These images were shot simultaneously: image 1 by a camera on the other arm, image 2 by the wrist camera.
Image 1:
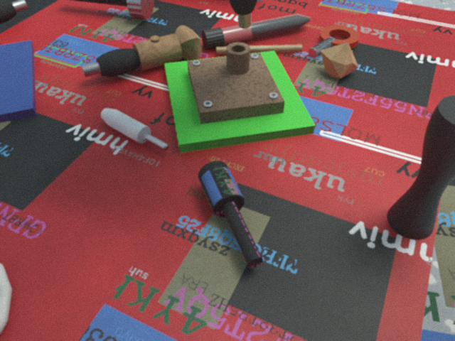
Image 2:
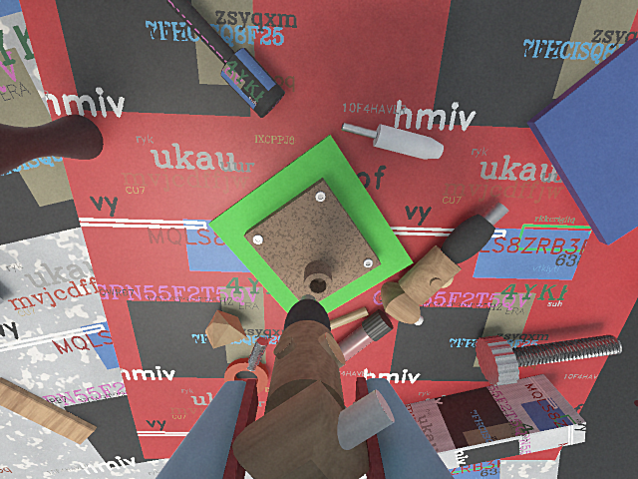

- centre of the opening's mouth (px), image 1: (238,48)
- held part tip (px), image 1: (245,24)
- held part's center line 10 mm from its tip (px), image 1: (244,9)
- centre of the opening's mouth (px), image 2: (318,286)
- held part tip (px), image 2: (307,302)
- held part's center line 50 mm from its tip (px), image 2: (306,369)
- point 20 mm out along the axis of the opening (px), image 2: (318,309)
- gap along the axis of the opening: 17.4 mm
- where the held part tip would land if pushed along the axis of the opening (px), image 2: (308,282)
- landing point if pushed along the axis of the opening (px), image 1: (244,51)

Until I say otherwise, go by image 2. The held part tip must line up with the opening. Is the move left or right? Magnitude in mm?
right, 4.9 mm

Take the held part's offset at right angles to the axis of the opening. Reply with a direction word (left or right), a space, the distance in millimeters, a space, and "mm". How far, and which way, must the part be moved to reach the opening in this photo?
right 4.9 mm

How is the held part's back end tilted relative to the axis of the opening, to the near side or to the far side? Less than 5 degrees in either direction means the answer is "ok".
near side

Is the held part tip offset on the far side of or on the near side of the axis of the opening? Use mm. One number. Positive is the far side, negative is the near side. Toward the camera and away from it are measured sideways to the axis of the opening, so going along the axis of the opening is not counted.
-2.2

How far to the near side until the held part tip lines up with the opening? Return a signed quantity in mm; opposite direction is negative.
-2.2

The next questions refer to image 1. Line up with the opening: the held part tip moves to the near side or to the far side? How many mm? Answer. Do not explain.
far side, 3.9 mm

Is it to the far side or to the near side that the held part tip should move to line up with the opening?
far side
